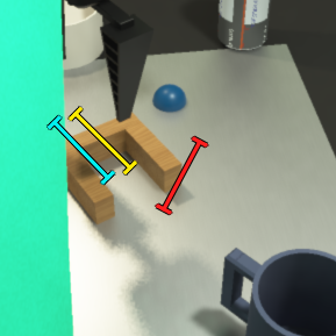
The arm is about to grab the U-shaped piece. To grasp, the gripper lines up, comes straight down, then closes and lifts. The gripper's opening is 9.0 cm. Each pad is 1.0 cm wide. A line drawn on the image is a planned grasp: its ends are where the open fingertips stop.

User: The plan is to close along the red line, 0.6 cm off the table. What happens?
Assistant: It slips out as the fingers close.
